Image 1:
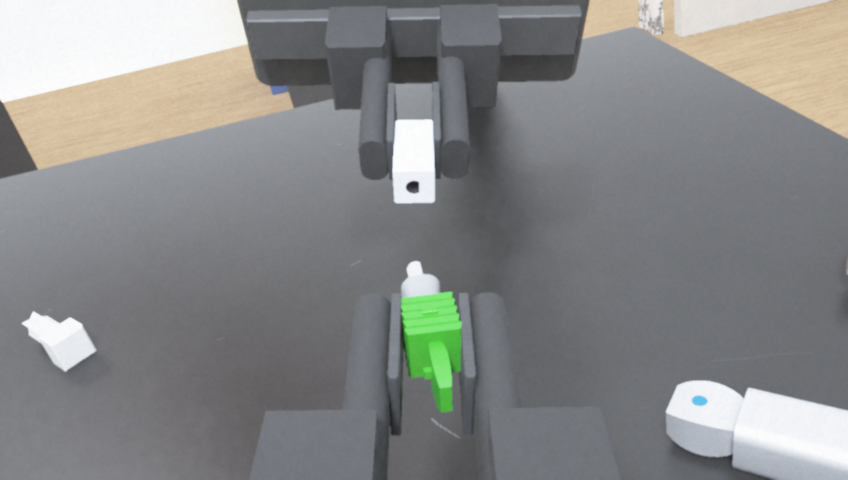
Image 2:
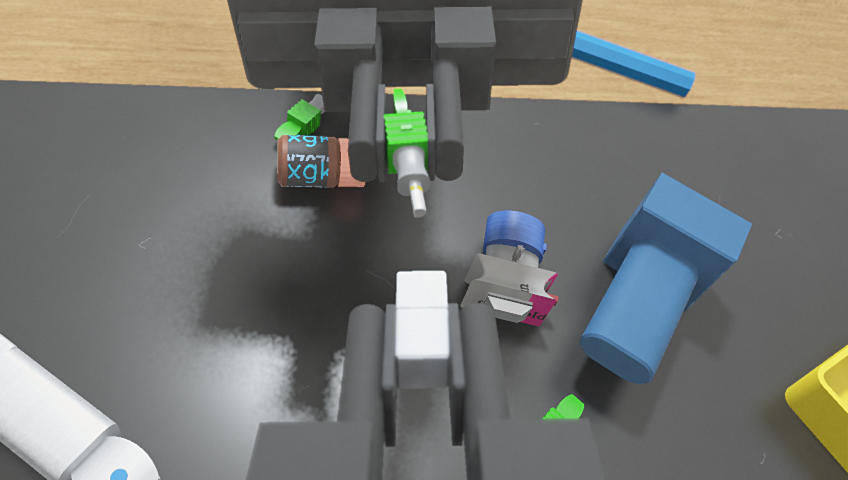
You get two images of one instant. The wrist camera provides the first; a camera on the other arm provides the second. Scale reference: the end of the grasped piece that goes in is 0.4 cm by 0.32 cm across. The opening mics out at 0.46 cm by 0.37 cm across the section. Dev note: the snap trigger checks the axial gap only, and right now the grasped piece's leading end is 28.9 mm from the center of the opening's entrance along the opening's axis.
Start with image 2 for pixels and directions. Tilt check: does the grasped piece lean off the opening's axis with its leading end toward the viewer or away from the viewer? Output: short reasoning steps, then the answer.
Leading end at [418, 213]
30 mm back along its center line: [403, 130]
If it were straight, that would be at [417, 148]
The difference has a component of 19.4 px toward the viewer
At about 2.92 px/mm, that's 19.4 / 2.92 = 6.6 mm
Its tail end leans asin(6.6 / 30) = 13° that way, so its leading end points away from the viewer
Final answer: Away
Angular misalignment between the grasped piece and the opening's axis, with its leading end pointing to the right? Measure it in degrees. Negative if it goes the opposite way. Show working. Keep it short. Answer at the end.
Leading end at [418, 213]
30 mm back along its center line: [403, 130]
If it were straight, that would be at [417, 148]
The difference has a component of 13.8 px to the left
At about 3.45 px/mm, that's 13.8 / 3.45 = 4.0 mm
Its tail end leans asin(4.0 / 30) = 8° that way, so its leading end points to the right
Final answer: 8
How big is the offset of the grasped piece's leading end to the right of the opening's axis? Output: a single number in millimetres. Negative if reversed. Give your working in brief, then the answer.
Leading end at [418, 213], opening at [421, 288]
Gap along the axis ≈ 28.9 mm
Pushed straight in, it lands at [419, 292]
Its miss has a component of 1.7 px to the left
Scale that way ≈ 4.37 px/mm
Offset = 1.7 / 4.37 = 0.4 mm
Final answer: -0.4
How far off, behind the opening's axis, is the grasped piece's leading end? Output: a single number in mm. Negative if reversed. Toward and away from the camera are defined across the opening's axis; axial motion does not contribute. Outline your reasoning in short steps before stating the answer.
Image 2: leading end at [418, 213], opening at [421, 288]
Image 1: leading end at [415, 268], opening at [414, 187]
Let g be the gap along the axis, d the offset away from image 2's camera, and s the offset to the right in image 2
s ≈ -0.4 mm
In image 2 it looks 19.7 mm out along the axis: 0.71 g - 0.7 d = 19.7
In image 1 it looks 19.3 mm out along the axis: 0.63 g + 0.77 d + 0.02 s = 19.3
Solving: g = 29.0 mm, d = 1.3 mm
Final answer: 1.3
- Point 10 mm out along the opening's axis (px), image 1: [414, 212]
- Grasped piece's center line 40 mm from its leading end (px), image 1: [442, 382]
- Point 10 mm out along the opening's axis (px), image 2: [420, 258]
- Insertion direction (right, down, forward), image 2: [0.01, 0.66, -0.75]
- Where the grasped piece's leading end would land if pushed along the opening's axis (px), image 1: [415, 190]
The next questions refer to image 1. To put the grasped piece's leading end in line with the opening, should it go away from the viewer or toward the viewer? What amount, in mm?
Toward, 1.2 mm
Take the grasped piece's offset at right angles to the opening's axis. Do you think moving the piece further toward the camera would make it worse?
No
